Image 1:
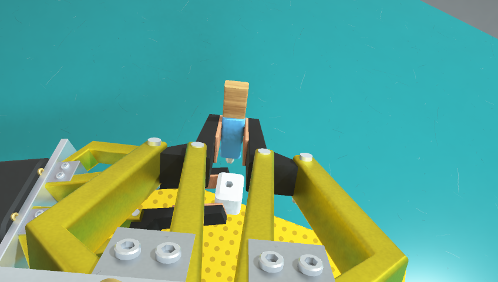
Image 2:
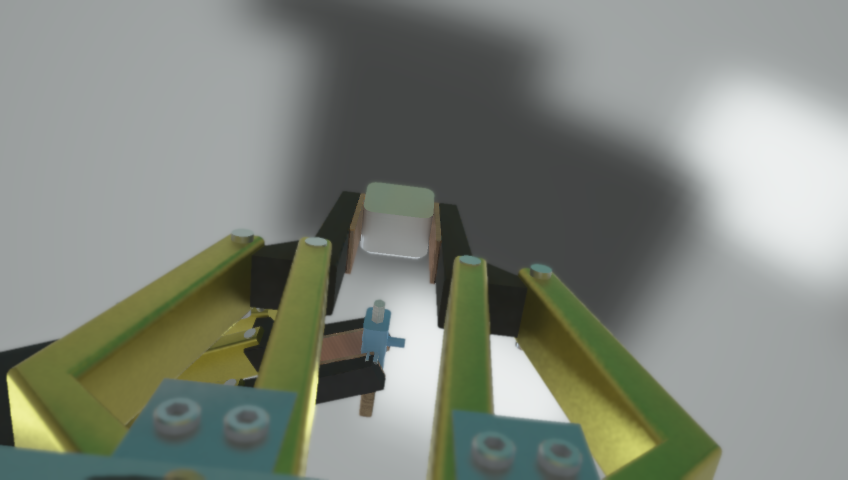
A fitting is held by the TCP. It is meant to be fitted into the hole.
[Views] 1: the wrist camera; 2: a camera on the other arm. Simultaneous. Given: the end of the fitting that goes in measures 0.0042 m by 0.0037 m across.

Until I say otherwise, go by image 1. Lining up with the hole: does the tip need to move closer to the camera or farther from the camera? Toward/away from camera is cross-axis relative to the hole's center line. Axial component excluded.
Farther
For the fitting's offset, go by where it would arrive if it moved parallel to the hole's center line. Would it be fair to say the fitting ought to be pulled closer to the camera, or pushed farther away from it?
pushed
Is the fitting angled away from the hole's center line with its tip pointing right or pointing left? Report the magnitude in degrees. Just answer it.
0°
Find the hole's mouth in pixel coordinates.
[229, 184]
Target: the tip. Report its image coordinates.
[229, 160]
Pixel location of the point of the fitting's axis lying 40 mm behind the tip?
[235, 101]
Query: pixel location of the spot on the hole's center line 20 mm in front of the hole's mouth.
[231, 161]
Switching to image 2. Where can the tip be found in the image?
[379, 303]
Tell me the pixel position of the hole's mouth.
[393, 245]
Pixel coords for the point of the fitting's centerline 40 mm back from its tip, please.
[369, 387]
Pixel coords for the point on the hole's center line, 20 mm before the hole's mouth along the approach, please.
[386, 296]
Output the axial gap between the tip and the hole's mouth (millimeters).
22.4 mm
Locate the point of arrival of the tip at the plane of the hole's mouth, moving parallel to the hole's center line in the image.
[385, 247]
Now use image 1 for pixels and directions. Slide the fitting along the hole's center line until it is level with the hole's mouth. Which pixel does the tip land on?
[227, 186]
